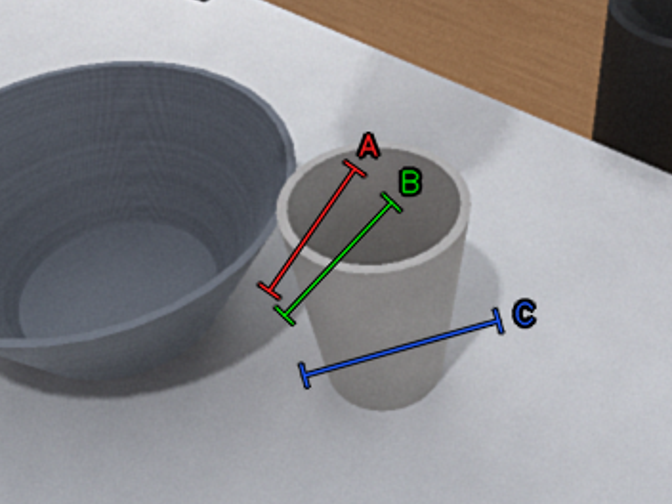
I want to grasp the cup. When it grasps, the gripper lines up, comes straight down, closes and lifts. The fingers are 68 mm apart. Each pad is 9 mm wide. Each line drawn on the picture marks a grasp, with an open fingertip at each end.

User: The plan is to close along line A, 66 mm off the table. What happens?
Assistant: It slips out of the fingers as they lift.
